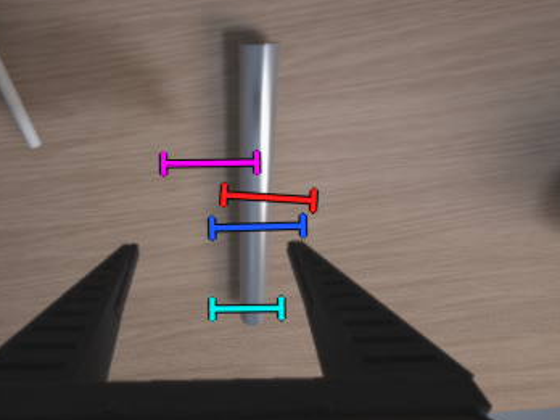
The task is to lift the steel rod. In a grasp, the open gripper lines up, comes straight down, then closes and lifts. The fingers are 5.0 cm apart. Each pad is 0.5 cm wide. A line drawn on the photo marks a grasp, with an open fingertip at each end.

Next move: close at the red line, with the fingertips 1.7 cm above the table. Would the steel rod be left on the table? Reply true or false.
true
